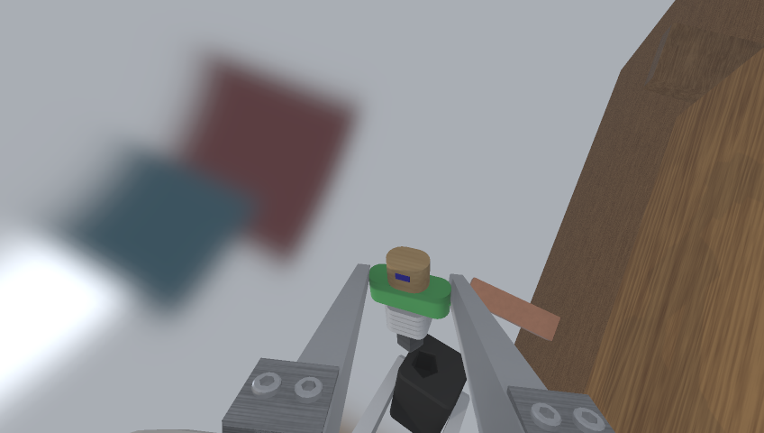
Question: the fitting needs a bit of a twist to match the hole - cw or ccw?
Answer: cw

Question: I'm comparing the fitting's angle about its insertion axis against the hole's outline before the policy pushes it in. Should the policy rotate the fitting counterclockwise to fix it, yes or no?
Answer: No.

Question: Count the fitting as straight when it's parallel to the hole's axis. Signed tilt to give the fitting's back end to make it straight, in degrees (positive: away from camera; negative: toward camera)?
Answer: -3°

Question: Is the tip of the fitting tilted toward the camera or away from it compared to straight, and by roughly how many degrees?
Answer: Toward the camera, 3°

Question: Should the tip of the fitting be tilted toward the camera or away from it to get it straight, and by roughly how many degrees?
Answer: Away from the camera, 3°

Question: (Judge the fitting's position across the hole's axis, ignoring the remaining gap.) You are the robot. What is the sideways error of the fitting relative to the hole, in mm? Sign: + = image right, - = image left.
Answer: -9.6 mm

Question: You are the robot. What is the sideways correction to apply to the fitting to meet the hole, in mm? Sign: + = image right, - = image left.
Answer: +9.6 mm

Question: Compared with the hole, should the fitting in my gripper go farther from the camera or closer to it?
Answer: It should go closer to the camera.

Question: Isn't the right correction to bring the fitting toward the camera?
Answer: Yes

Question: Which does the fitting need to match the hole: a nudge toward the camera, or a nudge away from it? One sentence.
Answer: It needs a nudge toward the camera.

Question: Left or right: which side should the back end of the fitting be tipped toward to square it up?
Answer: Right
